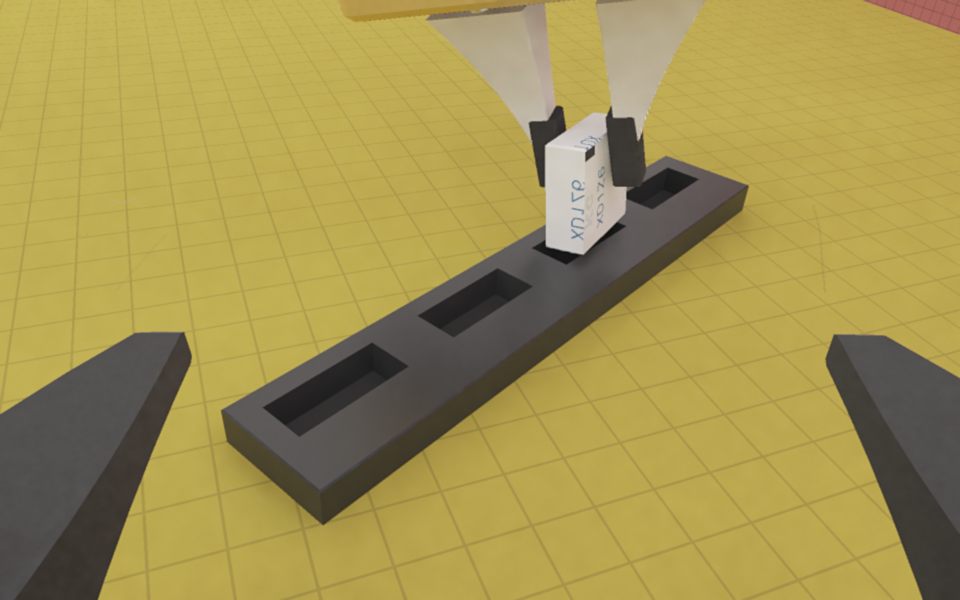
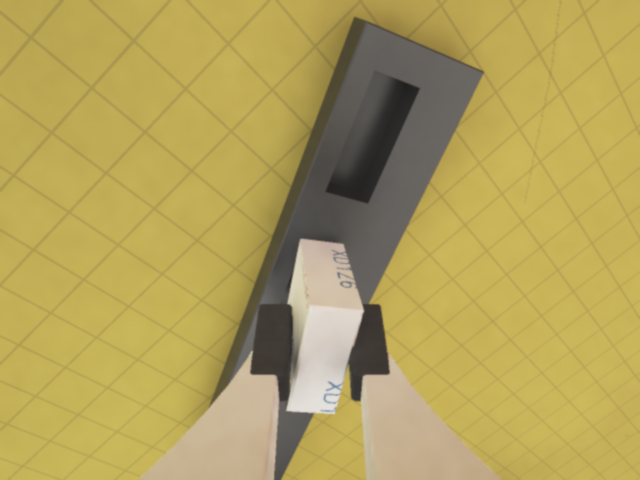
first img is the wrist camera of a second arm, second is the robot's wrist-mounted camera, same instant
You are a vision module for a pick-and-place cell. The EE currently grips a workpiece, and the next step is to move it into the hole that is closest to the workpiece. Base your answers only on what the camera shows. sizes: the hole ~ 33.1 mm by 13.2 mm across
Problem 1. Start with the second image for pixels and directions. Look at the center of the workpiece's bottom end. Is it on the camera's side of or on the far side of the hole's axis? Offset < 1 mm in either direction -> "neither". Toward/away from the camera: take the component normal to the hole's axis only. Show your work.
The second image: leading end at [311, 288], hole at [306, 293]
The first image: leading end at [587, 230], hole at [580, 236]
Let g be the gap along the axis, d the offset away from the second image's camera, and s the offset to the right in the second image
s ≈ 2.0 mm
In the second image it looks -1.0 mm out along the axis: 0.61 g + 0.79 d - 0.01 s = -1.0
In the first image it looks 2.1 mm out along the axis: 0.87 g - 0.5 d + 0.04 s = 2.1
Solving: g = 1.1 mm, d = -2.1 mm
=> Camera's side
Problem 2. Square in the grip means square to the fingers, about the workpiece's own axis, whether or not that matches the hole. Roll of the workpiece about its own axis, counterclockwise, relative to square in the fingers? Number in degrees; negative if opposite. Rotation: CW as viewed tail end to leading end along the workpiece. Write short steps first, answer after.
Across its leading end, its midline runs from [292, 286] to [329, 290]
Square in the fingers, that would run from [292, 289] to [329, 287]
So it's rolled about 11° clockwise
=> -11
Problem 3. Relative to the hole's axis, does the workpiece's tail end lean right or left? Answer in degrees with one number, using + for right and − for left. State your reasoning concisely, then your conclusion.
Leading end at [311, 288]
30 mm back along its center line: [322, 356]
If it were straight, that would be at [336, 358]
The difference has a component of 13.3 px left
At about 4.15 px/mm, that's 13.3 / 4.15 = 3.2 mm
Its tail end leans asin(3.2 / 30) = 6° that way, so its leading end points right
=> -6
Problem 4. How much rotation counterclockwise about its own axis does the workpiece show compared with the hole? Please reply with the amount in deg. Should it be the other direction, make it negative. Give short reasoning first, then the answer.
Across its leading end, its midline runs from [292, 286] to [329, 290]
Matched to the hole, that would run from [293, 283] to [328, 292]
So it's rolled about 10° counterclockwise
=> +10
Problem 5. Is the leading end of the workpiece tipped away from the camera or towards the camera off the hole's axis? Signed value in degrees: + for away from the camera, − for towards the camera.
+4
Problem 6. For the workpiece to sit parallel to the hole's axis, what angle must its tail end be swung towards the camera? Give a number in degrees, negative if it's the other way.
-4
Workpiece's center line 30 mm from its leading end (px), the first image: [588, 139]
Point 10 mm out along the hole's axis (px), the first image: [584, 208]
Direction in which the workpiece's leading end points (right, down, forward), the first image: [0.05, 0.86, 0.51]
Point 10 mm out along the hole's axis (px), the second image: [313, 314]
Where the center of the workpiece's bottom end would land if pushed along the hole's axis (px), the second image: [310, 286]
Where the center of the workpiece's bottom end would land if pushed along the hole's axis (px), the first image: [586, 233]
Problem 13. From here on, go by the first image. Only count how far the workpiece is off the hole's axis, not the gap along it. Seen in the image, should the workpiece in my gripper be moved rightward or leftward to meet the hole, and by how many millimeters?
Leftward, 1.8 mm
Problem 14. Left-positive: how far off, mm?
-1.8 mm
